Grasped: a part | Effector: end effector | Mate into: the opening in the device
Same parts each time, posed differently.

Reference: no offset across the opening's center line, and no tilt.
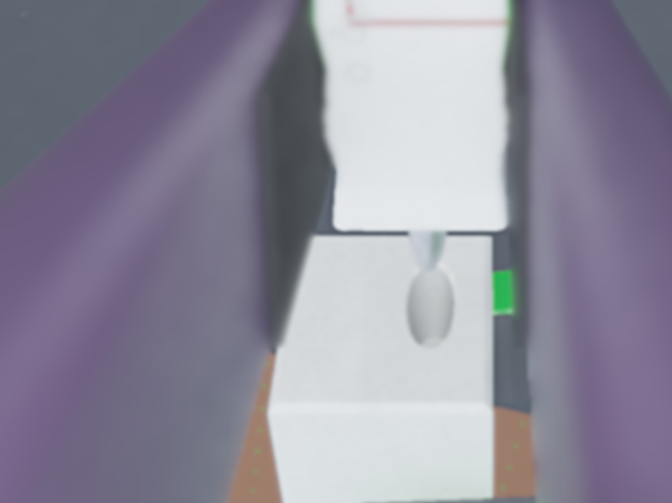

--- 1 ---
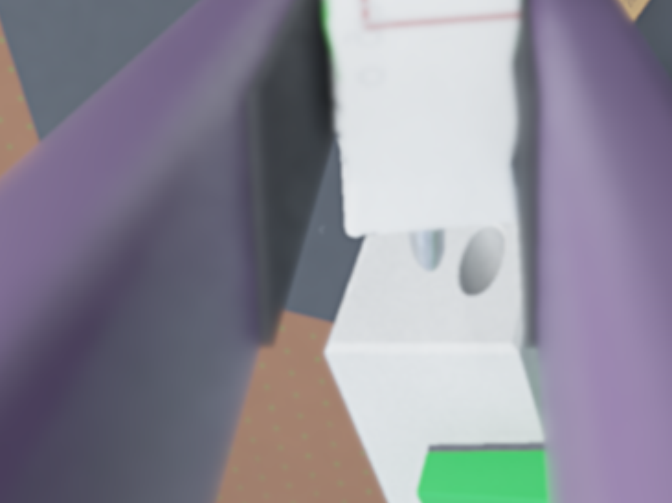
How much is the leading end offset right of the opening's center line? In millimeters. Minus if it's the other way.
-4.9

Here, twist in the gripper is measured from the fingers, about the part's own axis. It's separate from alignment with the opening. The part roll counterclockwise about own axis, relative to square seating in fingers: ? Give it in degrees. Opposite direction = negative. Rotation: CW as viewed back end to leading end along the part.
7

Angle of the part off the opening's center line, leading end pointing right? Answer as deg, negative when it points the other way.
-11

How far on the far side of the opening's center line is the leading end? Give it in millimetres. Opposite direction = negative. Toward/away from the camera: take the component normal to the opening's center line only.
-10.3

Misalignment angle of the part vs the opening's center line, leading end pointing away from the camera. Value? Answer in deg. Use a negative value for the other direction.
7
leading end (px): (426, 236)
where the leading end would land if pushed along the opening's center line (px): (459, 335)
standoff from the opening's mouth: 15.0 mm

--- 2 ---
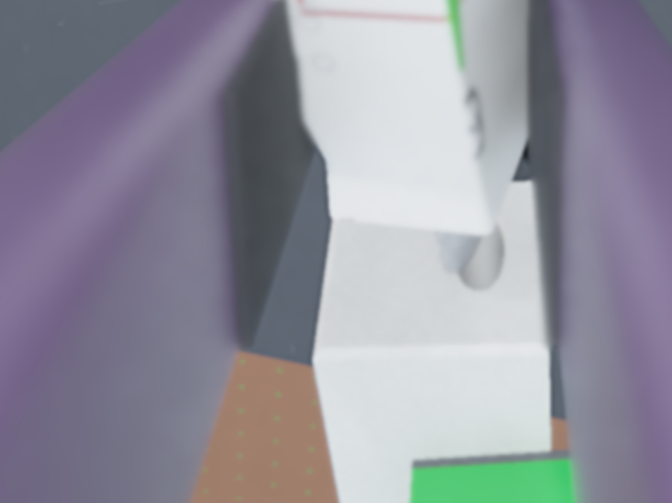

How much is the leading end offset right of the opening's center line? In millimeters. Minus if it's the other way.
-1.6

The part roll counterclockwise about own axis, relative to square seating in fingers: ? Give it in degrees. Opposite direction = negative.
-16

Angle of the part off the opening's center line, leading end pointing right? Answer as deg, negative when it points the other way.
5

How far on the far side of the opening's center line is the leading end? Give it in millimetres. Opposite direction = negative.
-0.7

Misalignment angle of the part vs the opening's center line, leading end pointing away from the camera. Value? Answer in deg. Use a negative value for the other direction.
-1
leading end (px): (463, 240)
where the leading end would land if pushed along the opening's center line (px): (464, 253)
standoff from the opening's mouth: 2.0 mm

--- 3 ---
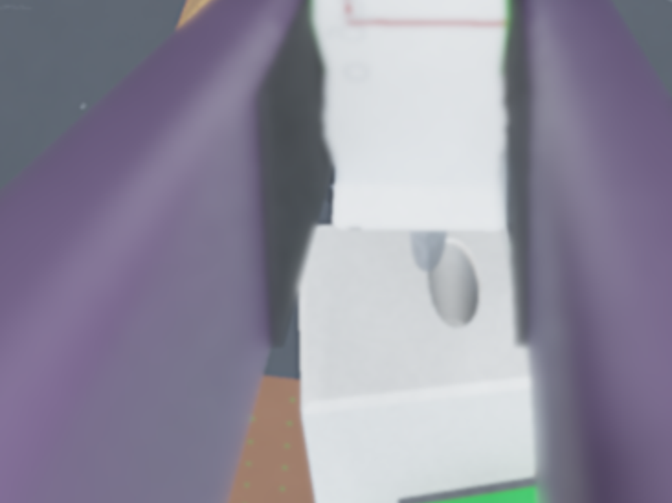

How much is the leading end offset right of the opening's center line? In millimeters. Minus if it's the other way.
-2.3

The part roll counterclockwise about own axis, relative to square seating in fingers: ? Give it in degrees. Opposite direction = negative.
-1

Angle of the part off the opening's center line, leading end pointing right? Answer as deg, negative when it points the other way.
0

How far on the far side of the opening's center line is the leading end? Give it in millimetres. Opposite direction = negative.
2.7

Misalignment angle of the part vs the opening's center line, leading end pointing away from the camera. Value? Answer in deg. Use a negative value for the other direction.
0
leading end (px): (428, 236)
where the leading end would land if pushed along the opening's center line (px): (430, 262)
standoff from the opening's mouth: 4.0 mm

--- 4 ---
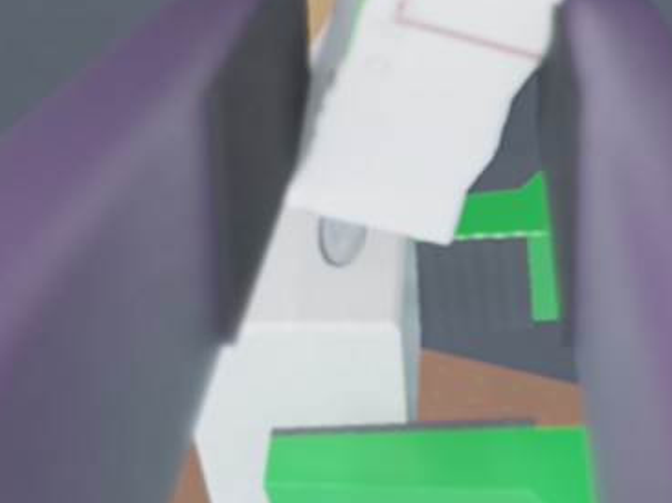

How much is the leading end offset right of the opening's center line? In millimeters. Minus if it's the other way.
-0.3

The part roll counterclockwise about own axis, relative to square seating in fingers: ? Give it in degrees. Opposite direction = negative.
0

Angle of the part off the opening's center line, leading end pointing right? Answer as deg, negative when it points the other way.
-19

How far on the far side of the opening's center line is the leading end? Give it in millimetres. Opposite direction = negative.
-2.2
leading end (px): (340, 226)
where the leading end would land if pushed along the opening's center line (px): (342, 240)
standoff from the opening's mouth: 2.1 mm

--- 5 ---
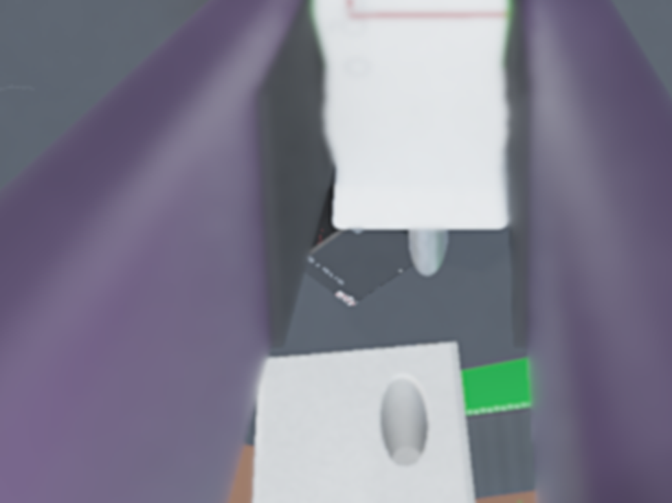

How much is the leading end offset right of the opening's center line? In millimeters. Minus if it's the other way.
3.5

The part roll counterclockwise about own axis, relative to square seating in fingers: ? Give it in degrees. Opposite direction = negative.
0

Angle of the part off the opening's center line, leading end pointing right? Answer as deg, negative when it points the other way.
0

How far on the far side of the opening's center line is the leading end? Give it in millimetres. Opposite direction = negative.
6.3

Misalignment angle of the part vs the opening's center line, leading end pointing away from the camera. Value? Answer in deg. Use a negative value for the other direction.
0
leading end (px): (428, 240)
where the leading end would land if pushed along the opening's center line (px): (434, 368)
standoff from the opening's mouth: 20.3 mm

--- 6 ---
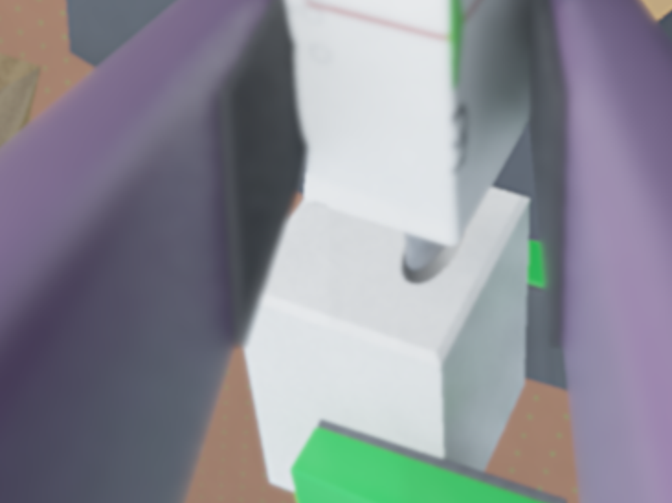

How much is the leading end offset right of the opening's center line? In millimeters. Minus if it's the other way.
-0.2

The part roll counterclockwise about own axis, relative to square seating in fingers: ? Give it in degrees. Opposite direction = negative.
-23

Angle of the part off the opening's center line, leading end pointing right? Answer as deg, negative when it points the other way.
0

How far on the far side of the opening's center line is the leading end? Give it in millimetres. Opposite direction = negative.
-0.1

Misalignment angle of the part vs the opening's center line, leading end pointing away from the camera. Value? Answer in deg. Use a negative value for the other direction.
0
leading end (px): (432, 236)
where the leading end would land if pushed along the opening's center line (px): (432, 243)
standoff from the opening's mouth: 1.1 mm

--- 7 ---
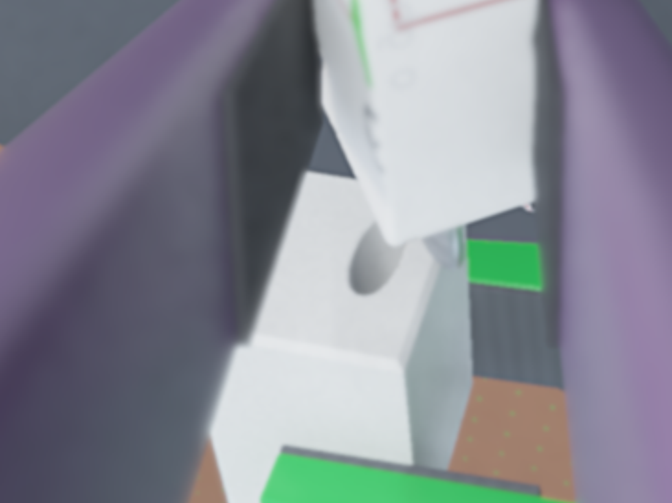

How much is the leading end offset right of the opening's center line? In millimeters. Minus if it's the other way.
6.4

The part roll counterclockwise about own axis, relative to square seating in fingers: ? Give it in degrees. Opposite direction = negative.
22

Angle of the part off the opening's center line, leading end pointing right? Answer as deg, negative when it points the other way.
2

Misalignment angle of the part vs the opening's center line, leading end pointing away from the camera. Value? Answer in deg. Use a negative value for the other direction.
-1
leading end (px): (439, 237)
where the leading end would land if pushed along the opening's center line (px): (440, 251)
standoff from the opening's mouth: 2.0 mm
